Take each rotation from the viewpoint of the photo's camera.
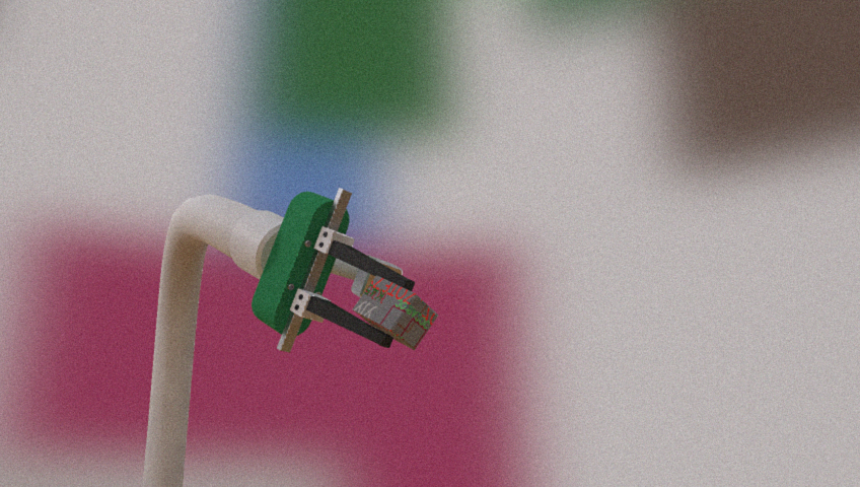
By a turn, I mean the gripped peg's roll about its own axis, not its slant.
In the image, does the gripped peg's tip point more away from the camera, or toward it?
toward
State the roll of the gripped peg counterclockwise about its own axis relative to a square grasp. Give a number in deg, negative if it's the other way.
-18.2
